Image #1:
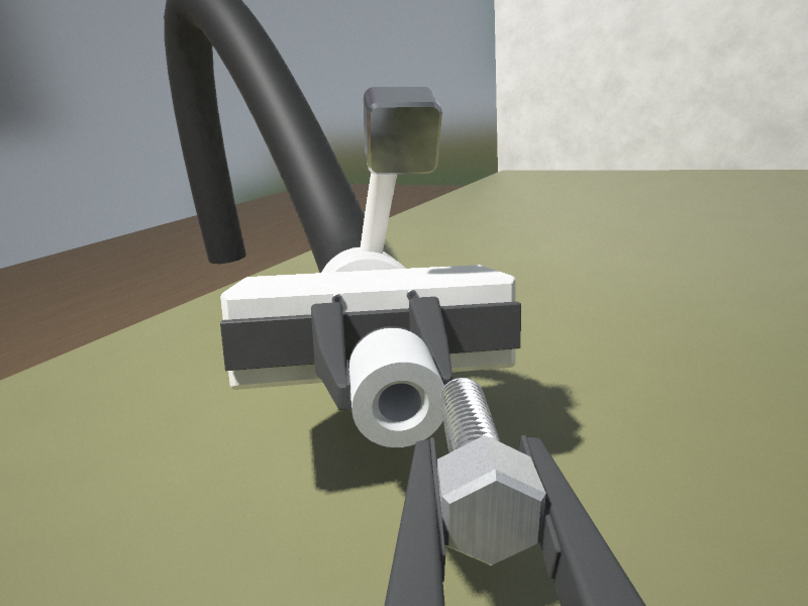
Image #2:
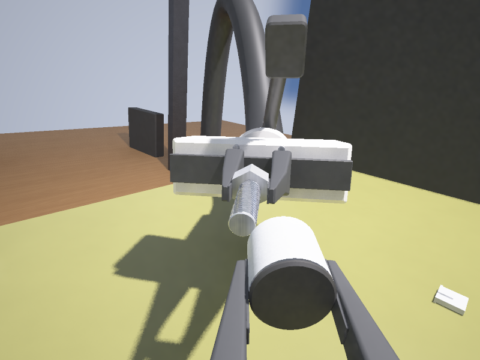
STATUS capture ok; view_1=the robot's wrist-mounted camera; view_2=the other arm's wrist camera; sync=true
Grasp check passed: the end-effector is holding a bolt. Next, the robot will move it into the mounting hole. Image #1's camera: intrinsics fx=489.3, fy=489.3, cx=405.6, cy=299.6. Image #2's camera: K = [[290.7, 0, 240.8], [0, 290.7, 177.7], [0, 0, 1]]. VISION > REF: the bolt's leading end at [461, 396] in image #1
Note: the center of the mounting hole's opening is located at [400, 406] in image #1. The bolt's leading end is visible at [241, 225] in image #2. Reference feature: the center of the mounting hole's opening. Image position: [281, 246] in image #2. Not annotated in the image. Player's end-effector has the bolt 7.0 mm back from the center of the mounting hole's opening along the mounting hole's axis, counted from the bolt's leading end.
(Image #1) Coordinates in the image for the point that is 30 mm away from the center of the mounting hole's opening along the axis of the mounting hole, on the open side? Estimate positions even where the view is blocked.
[417, 474]
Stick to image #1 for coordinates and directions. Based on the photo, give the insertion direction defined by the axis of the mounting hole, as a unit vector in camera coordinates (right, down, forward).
[-0.14, -0.32, 0.94]
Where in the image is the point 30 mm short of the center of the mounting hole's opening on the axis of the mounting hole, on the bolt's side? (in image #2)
[273, 210]
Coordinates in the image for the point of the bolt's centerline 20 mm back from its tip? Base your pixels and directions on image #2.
[246, 202]
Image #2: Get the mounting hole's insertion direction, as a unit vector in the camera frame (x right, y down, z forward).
[0.00, 0.38, -0.93]
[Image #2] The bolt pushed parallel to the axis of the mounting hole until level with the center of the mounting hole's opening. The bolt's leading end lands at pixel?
[241, 234]
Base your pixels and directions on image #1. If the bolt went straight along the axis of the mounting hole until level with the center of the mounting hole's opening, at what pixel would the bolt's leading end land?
[455, 384]
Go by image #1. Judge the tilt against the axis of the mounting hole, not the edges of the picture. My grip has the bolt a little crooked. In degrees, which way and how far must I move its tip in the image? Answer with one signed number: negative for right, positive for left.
6.4°
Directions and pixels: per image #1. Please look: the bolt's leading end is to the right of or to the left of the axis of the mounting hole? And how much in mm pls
16.8 mm right
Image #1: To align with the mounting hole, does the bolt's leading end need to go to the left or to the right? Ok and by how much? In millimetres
16.8 mm left
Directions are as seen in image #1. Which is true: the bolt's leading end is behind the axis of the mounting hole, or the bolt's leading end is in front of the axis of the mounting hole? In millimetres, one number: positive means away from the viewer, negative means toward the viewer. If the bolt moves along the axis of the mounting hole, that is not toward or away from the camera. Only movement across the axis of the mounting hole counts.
-0.5
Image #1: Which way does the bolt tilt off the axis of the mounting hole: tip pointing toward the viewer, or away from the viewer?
away
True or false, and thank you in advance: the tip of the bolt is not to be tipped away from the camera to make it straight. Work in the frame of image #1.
True
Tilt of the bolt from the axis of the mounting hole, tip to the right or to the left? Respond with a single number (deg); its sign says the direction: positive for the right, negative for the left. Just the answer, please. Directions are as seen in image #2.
-7.0
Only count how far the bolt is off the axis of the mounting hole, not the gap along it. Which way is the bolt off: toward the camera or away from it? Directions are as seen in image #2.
Toward the camera, 7.5 mm.
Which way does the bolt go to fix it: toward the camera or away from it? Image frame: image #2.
Away from the camera, 7.5 mm.
